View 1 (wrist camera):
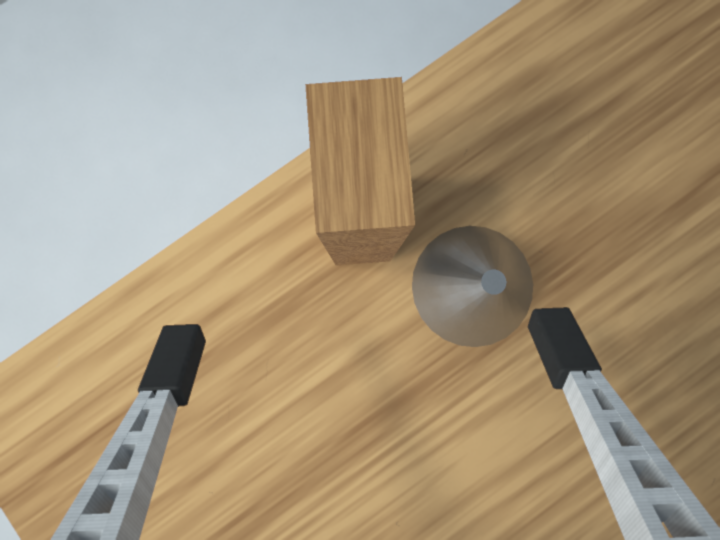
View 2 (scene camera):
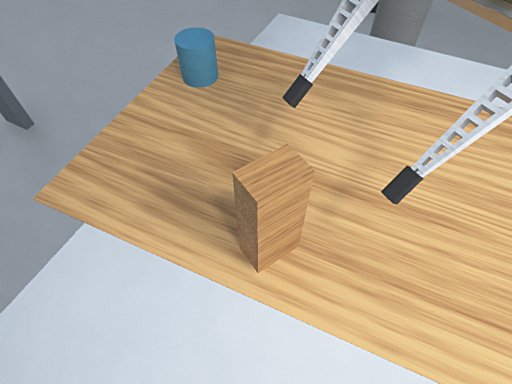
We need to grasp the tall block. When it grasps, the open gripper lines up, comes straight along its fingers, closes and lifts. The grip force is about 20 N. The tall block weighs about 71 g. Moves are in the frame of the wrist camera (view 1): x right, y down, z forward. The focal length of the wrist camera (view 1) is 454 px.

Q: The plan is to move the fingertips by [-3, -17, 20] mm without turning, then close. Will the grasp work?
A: No

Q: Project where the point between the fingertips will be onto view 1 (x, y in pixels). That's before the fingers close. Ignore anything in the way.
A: [357, 264]

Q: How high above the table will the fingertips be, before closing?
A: 79 mm

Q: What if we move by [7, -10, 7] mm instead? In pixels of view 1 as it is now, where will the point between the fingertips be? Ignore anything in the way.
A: [390, 289]

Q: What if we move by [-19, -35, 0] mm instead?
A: [297, 201]

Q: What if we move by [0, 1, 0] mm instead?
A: [366, 327]

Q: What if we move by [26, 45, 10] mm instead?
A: [451, 471]

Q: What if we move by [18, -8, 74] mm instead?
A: [405, 285]

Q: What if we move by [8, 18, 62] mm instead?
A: [384, 350]

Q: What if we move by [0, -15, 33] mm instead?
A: [365, 271]
